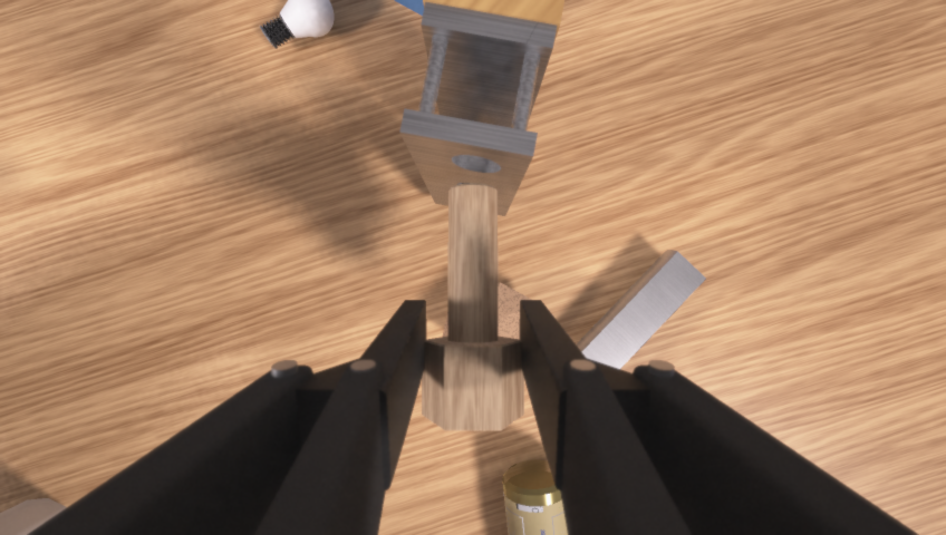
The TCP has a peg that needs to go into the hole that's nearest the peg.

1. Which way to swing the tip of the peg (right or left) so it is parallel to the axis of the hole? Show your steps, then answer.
Tip at [472, 189]
50 mm back along its center line: [472, 336]
If it were straight, that would be at [445, 333]
The difference has a component of 26.9 px right
At about 2.98 px/mm, that's 26.9 / 2.98 = 9.0 mm
Its tail end leans asin(9.0 / 50) = 10° that way, so its tip points left
Answer: Right
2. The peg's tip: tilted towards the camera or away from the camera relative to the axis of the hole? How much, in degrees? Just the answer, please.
3° away
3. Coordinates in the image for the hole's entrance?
[476, 164]
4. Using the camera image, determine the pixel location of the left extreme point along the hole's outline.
[451, 159]
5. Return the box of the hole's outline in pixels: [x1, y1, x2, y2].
[451, 154, 500, 172]
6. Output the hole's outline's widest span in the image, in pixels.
50
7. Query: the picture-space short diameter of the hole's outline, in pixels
15
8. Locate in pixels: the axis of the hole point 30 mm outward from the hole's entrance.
[460, 249]
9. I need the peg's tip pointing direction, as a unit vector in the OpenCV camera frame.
[0.00, -1.00, 0.08]
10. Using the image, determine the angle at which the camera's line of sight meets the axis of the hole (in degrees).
73
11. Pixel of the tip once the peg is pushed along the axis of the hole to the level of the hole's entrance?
[477, 163]
